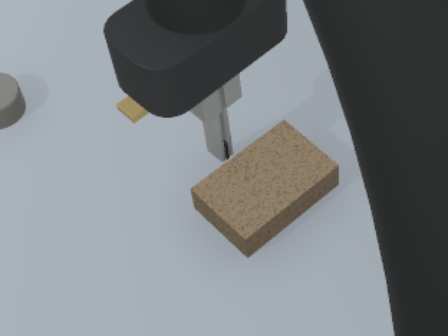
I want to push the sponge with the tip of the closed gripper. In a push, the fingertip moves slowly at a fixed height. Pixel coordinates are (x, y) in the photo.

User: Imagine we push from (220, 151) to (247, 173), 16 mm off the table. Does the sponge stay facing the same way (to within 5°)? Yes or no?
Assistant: Yes
